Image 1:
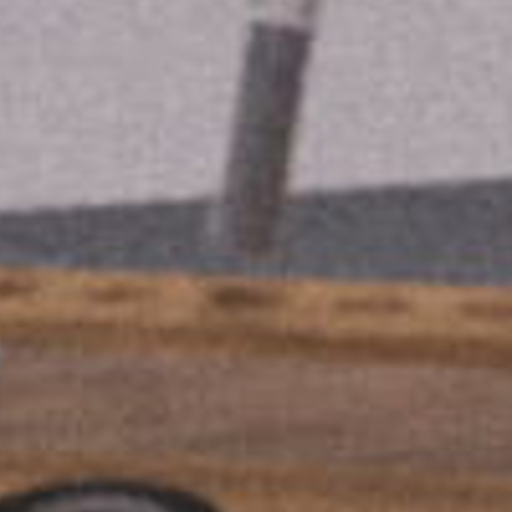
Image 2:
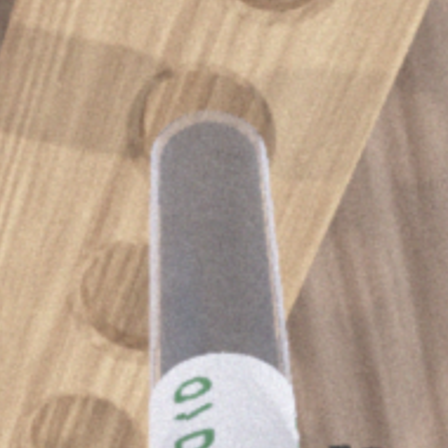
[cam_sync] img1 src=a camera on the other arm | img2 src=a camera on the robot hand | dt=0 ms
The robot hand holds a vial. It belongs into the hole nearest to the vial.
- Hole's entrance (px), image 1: [245, 296]
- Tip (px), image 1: [241, 256]
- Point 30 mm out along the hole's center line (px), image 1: [245, 127]
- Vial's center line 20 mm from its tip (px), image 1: [260, 144]
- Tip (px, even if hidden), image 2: [208, 156]
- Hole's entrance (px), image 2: [200, 137]
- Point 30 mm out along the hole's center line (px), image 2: [161, 247]
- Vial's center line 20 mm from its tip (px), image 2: [214, 267]
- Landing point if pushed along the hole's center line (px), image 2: [215, 134]
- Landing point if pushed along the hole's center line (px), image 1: [241, 295]

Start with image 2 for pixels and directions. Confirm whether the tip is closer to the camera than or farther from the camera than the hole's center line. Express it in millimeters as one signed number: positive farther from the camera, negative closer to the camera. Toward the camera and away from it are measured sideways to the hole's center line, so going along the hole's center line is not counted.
-0.9

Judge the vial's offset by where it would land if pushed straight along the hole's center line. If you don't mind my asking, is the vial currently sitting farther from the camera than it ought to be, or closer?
closer

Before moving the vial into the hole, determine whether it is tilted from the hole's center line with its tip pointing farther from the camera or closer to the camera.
Closer

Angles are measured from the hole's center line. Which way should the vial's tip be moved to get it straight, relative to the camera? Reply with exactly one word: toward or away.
away

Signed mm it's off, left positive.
-1.5 mm

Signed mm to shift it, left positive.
1.5 mm

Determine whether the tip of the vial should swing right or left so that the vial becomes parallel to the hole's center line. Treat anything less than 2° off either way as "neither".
Right

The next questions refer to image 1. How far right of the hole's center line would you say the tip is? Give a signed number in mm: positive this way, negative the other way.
-0.7
